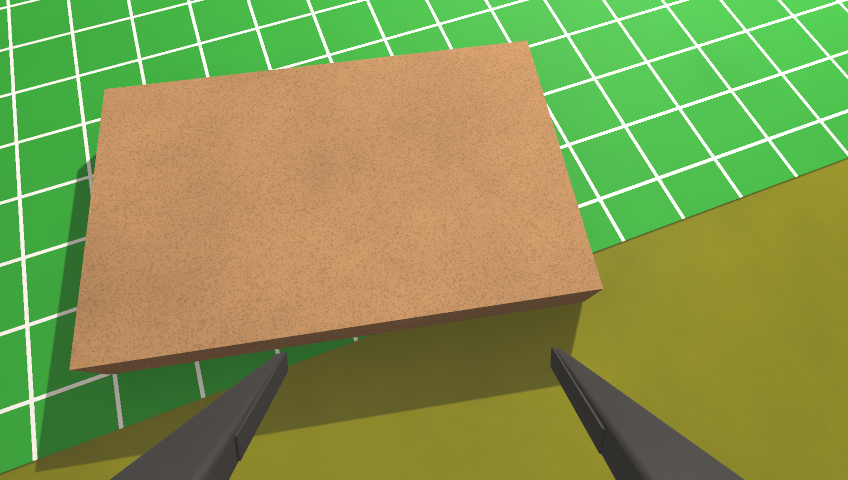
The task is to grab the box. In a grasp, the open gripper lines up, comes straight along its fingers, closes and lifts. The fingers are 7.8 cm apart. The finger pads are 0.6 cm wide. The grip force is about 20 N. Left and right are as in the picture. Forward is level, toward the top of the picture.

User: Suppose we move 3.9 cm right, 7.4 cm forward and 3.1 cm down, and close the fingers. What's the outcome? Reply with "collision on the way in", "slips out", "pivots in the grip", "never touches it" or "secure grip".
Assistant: never touches it

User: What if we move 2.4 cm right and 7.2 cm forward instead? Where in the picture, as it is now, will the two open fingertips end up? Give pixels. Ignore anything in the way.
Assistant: (377, 150) and (596, 147)

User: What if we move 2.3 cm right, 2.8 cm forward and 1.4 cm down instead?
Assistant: (373, 281) and (595, 278)
